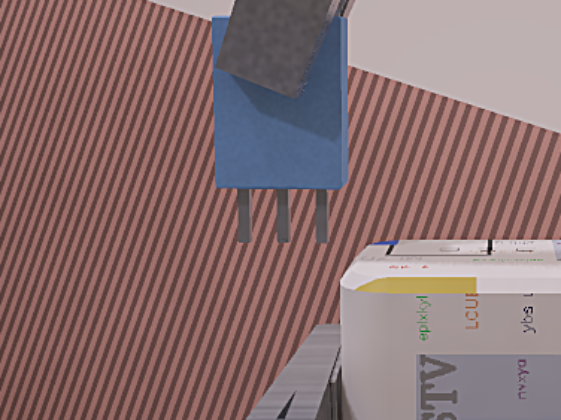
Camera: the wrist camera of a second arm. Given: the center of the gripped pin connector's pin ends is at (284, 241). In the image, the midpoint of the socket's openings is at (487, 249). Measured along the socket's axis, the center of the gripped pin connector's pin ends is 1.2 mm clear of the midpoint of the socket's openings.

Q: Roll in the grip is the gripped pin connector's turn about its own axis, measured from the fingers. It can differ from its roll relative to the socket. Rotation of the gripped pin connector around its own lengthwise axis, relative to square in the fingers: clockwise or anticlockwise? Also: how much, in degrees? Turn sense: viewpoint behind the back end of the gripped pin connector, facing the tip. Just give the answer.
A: 0 degrees
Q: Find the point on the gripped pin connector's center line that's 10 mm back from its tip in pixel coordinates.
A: (283, 166)
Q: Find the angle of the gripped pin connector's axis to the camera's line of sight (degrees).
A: 80 degrees
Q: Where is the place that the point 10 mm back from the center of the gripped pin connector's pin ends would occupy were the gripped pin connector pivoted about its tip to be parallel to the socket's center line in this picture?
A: (282, 166)
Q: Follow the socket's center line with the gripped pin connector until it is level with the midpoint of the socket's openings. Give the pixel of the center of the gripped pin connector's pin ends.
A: (284, 251)
